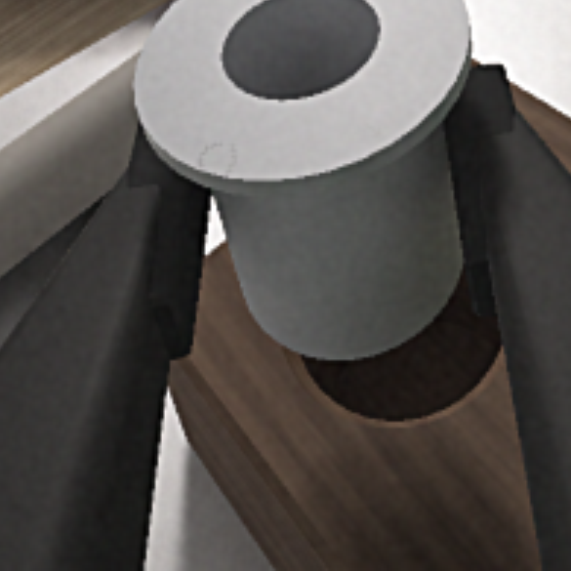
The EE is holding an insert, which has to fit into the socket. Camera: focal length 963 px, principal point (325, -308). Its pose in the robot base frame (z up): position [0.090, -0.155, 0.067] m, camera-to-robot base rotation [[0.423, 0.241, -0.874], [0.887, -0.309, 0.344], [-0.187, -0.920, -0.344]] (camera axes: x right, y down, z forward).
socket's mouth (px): (397, 297)
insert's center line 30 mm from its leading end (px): (301, 42)
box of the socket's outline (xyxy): [292, 205, 505, 409]
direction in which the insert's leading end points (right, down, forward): [0.19, 0.92, 0.34]
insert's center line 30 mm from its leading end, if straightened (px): (301, 42)
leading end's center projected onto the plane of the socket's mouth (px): (379, 360)
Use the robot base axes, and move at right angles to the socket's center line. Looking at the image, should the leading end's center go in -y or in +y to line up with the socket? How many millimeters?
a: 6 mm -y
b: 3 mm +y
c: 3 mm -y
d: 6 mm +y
d
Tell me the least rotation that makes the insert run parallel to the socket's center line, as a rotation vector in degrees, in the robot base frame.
[0, 0, 0]
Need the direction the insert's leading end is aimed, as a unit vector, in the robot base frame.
[0.00, 0.00, -1.00]
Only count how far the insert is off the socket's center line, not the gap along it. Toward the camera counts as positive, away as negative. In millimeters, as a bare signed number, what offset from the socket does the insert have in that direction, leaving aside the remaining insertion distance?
7
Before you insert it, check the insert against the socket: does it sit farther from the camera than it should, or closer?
Closer
